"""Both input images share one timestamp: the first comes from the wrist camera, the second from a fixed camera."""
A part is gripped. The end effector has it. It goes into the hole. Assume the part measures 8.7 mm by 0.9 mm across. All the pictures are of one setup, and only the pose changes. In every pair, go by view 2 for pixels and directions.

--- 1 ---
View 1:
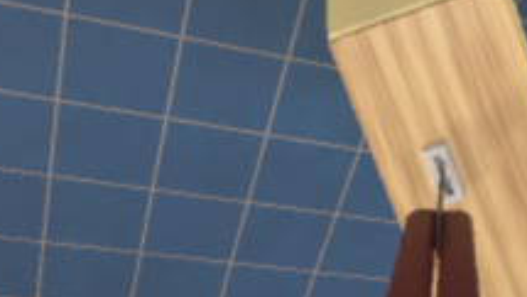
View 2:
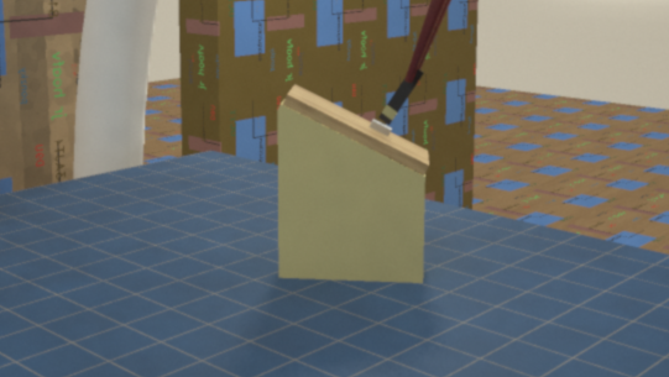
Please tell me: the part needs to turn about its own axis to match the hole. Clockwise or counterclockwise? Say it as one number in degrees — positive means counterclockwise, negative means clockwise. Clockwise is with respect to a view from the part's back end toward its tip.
21
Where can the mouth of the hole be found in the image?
(382, 124)
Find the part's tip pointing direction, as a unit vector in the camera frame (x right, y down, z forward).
[-0.52, 0.82, 0.25]

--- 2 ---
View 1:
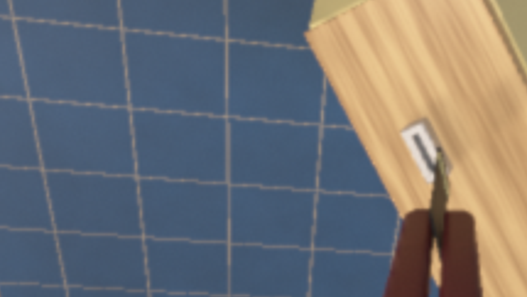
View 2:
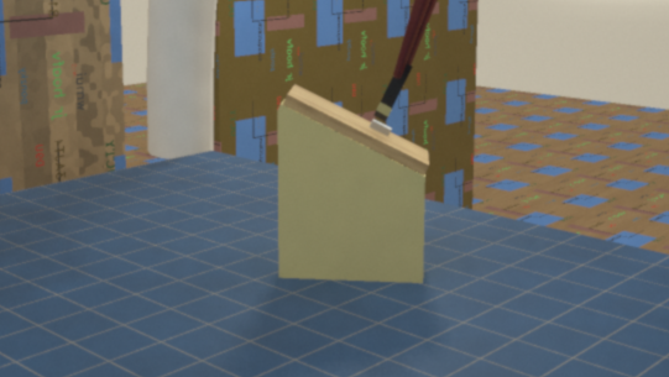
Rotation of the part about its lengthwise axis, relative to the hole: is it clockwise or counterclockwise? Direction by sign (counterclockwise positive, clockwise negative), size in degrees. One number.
-14
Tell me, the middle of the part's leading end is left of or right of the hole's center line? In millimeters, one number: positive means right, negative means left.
-3.2
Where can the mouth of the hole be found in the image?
(382, 124)
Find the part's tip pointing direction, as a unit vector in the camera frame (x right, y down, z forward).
[-0.38, 0.85, 0.36]

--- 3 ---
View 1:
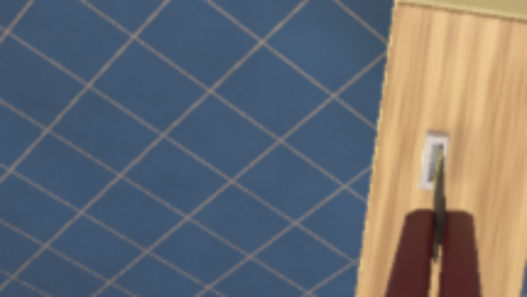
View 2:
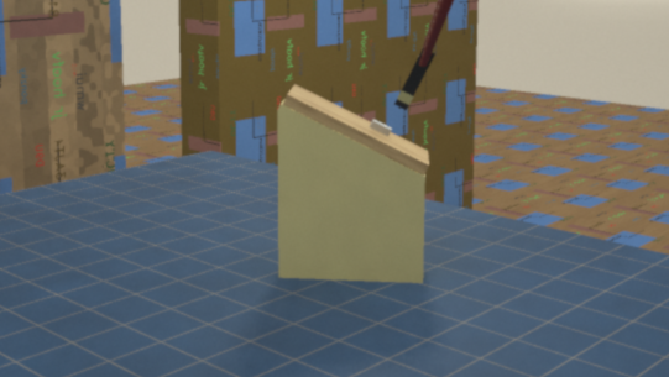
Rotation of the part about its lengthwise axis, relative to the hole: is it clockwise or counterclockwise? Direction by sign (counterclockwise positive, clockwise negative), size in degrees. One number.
-2
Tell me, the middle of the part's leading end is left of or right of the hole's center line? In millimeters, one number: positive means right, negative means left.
5.1
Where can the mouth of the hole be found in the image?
(382, 124)
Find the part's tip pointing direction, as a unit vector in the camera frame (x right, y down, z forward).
[-0.42, 0.87, 0.25]

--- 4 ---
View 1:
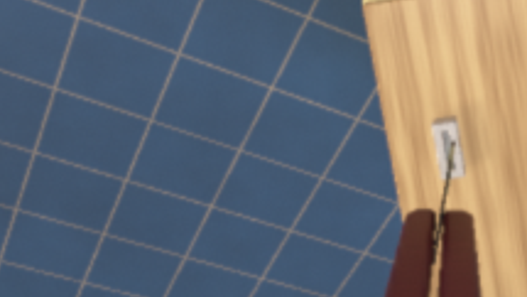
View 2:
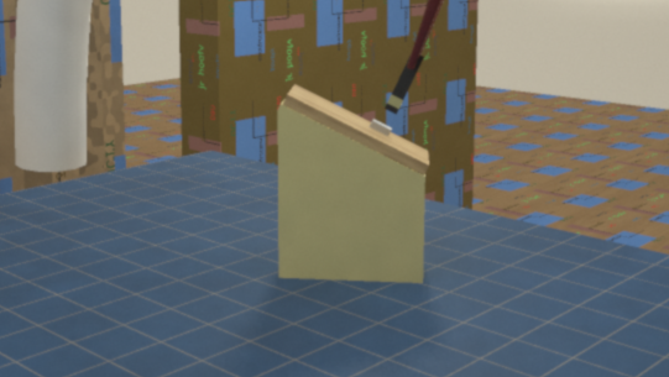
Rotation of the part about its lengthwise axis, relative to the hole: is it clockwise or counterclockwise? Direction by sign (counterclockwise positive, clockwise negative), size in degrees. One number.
-17
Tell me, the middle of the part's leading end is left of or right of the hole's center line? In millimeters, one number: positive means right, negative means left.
0.9
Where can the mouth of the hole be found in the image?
(382, 124)
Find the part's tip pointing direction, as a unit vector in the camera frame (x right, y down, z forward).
[-0.41, 0.89, 0.17]

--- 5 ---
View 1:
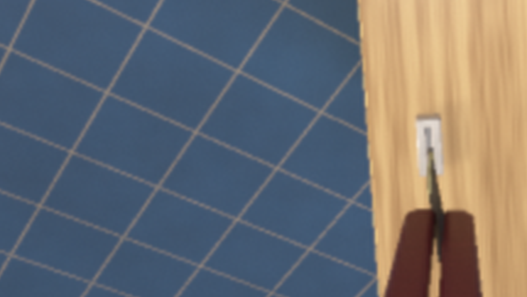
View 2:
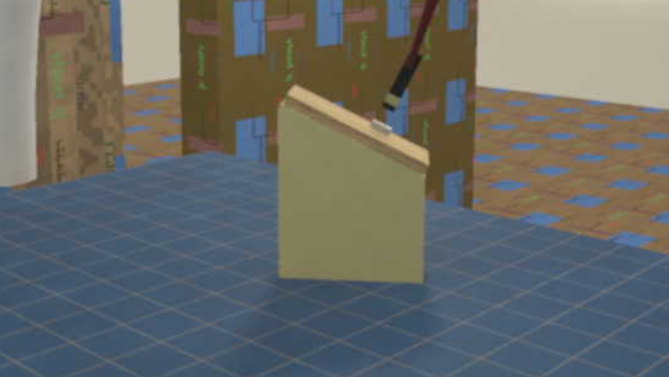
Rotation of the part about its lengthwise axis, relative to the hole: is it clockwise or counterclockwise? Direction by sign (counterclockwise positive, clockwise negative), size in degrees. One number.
-6
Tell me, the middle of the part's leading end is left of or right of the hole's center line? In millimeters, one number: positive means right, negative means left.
-1.3
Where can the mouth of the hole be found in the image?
(382, 124)
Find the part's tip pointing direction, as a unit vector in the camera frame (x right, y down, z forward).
[-0.43, 0.87, 0.25]
